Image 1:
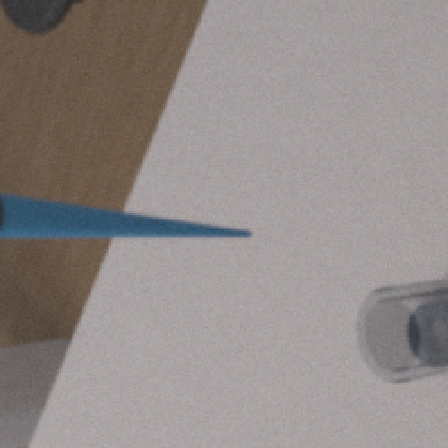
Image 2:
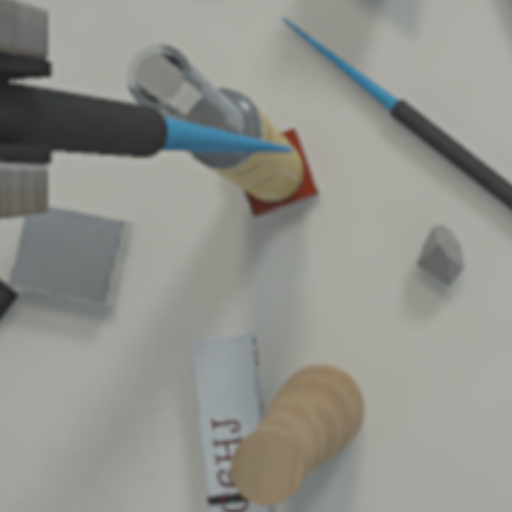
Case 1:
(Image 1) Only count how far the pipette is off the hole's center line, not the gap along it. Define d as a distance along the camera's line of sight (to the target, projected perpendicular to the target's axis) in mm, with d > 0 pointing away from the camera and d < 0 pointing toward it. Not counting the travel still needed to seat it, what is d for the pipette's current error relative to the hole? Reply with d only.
25.2
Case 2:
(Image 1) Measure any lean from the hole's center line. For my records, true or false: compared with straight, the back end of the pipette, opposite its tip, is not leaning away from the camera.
True
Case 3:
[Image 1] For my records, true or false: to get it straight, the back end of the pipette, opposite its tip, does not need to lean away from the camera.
False
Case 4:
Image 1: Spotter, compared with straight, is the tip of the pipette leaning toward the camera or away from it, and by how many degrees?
Away from the camera, 15°
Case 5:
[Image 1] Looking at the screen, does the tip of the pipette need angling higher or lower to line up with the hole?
Higher
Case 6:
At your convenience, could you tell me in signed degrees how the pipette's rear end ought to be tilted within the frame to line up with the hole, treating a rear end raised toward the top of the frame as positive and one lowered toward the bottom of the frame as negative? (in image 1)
-5°
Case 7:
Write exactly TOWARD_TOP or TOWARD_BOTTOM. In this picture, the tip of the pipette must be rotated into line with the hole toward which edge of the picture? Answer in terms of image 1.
TOWARD_TOP
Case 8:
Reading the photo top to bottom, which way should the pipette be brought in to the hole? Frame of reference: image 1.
Toward the bottom
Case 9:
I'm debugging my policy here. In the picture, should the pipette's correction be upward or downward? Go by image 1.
Downward
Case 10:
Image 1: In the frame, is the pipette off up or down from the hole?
up
